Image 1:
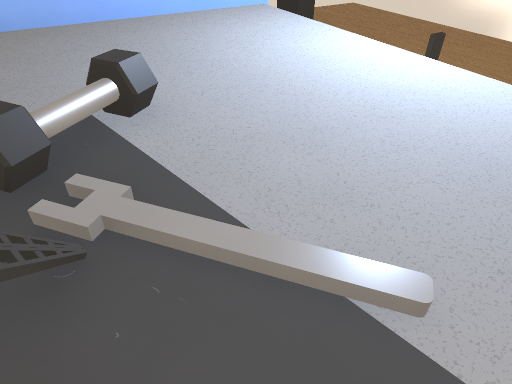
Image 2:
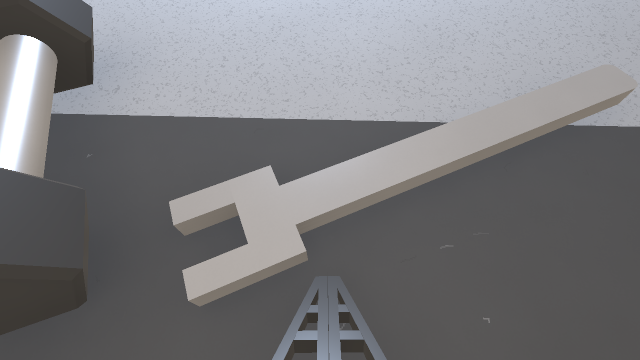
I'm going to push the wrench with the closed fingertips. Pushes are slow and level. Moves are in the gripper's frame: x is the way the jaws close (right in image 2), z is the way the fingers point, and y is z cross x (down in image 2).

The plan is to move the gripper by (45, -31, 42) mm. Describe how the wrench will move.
It slides along with almost no turn.
